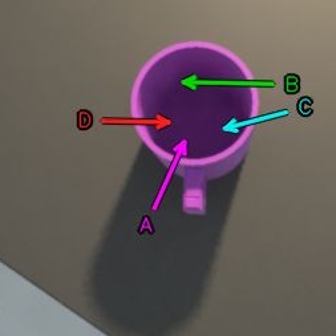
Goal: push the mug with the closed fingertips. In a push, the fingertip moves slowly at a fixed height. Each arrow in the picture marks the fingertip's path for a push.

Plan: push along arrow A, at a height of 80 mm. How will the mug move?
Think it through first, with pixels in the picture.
The push goes from (154, 208) to (184, 142).
In the picture, it goes mostly up.
The center of mass is at (198, 127). Projected to the push's height, it's at (195, 116).
The push's line passes through the center of mass.
Pushing up, through the center of mass, slides it with almost no turn.
Answer: It slides along with almost no turn.
